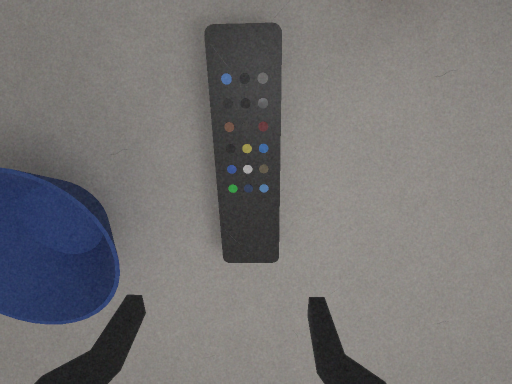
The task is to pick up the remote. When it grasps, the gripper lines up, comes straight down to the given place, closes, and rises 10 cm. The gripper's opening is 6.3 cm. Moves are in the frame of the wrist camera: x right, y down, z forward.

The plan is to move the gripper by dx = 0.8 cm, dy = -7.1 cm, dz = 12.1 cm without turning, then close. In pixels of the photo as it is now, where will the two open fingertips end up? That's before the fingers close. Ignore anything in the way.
(210, 156) and (291, 156)

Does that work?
Yes

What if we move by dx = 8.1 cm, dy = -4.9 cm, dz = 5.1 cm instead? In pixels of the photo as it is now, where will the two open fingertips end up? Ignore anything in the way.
(325, 181) and (440, 182)

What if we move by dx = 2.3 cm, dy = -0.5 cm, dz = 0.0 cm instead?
(203, 290) and (367, 292)

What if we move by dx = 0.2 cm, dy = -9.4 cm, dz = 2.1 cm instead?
(166, 80) and (305, 80)
